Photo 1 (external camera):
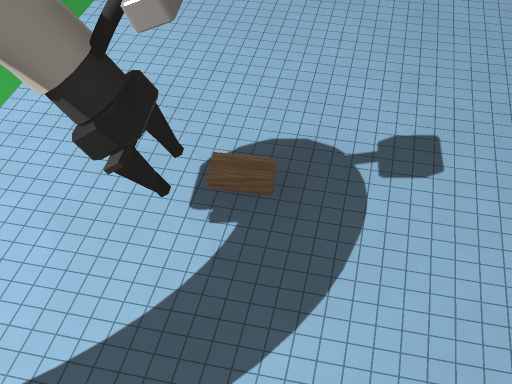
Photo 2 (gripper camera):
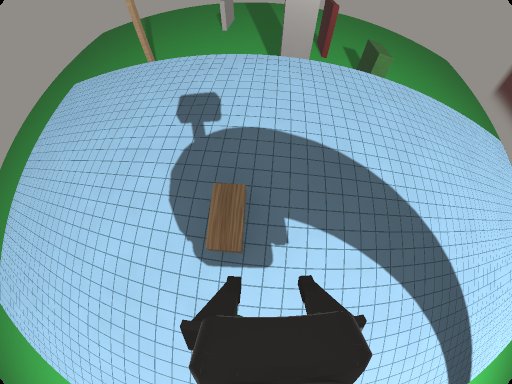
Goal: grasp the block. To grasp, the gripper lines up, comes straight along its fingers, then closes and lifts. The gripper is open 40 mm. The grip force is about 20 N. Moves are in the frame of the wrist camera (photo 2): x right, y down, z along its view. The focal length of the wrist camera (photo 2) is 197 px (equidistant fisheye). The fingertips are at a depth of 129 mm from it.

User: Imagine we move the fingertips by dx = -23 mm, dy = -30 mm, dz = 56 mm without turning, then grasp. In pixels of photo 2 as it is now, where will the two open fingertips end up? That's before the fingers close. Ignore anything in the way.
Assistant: (221, 225) and (263, 226)

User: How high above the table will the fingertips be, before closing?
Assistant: -1 mm

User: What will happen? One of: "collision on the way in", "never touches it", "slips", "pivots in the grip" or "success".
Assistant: collision on the way in

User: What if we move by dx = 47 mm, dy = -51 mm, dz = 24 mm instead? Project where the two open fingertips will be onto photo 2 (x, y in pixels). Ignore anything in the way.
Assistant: (302, 206) and (347, 206)

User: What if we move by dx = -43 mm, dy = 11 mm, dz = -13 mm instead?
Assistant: (179, 298) and (236, 304)

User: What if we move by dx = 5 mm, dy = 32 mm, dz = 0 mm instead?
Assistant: (248, 316) and (301, 315)

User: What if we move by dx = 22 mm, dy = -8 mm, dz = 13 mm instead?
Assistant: (271, 264) and (322, 262)

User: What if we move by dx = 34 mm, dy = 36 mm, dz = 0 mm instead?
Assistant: (287, 320) and (335, 315)

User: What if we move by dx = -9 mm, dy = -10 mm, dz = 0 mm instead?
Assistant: (228, 268) and (286, 269)
